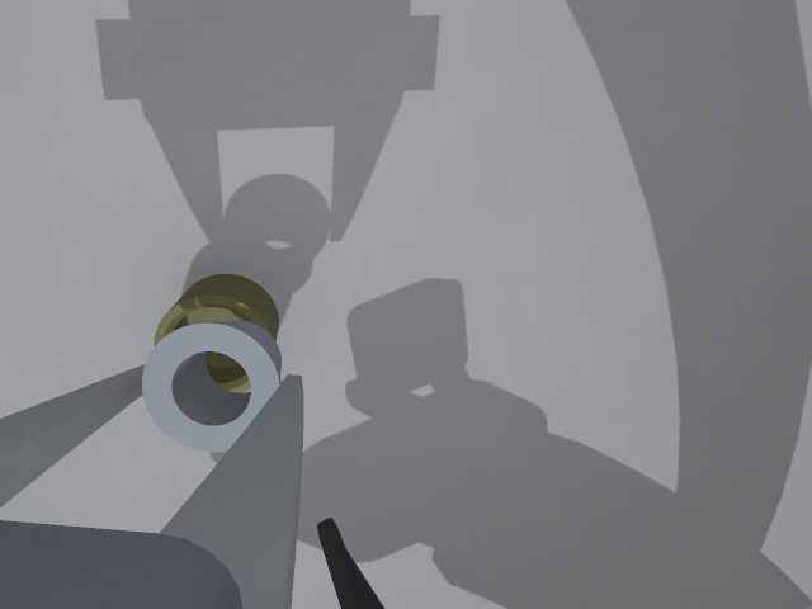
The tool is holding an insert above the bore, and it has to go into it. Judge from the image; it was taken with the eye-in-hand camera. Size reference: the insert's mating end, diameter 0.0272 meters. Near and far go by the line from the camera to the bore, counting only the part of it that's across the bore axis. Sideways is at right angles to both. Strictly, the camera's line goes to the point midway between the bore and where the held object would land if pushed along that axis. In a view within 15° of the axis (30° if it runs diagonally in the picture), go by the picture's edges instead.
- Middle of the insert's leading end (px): (239, 361)
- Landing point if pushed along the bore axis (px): (244, 345)
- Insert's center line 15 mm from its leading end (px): (223, 377)
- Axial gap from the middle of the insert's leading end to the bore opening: 0.0125 m
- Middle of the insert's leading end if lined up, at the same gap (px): (206, 365)
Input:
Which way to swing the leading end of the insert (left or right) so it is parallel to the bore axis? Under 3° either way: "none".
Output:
Left
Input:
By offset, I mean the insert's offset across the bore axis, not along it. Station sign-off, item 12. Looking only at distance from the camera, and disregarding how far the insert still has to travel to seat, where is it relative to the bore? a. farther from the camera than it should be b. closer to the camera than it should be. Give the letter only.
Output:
b
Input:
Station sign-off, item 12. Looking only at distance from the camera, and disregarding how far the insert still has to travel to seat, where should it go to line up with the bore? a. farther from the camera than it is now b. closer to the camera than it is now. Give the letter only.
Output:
a
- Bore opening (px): (214, 348)
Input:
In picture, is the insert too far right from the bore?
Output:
Yes
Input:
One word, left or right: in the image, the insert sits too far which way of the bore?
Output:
right
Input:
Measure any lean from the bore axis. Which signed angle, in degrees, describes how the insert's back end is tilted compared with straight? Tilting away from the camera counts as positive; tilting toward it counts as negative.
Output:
-4°
